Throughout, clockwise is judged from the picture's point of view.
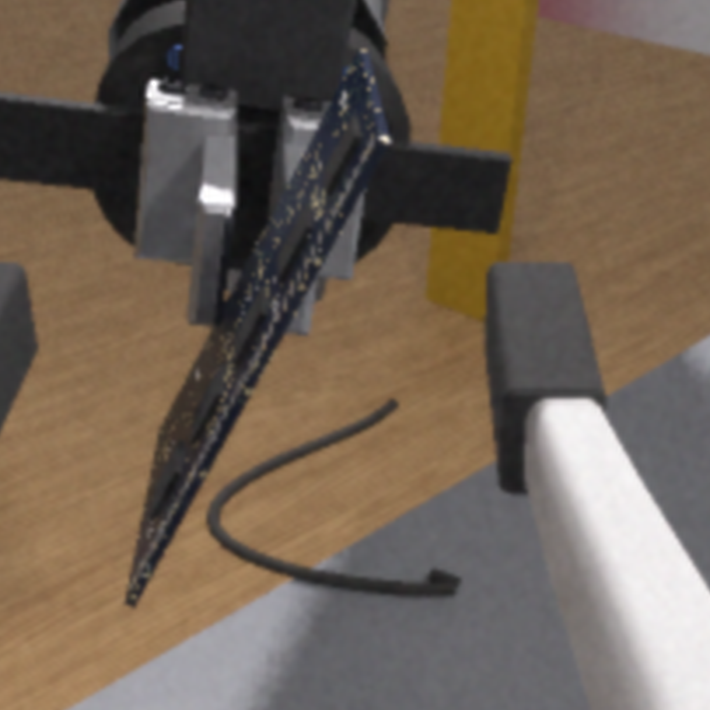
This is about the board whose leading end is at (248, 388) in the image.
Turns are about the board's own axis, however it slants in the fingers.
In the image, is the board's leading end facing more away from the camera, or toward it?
Toward

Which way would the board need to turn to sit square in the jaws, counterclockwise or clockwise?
Counterclockwise
